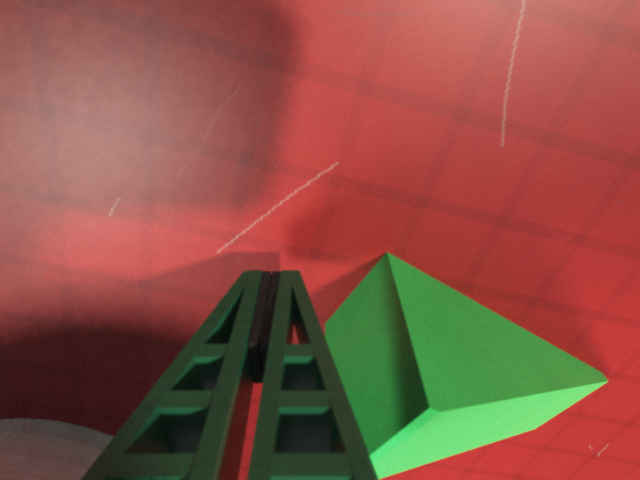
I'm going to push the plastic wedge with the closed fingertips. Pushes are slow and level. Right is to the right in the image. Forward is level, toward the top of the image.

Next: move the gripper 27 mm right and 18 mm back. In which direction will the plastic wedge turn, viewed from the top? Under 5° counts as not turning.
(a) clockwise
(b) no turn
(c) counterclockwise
b

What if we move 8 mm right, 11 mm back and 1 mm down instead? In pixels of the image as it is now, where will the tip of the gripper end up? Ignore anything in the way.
(311, 321)

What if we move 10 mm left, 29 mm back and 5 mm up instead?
(236, 395)
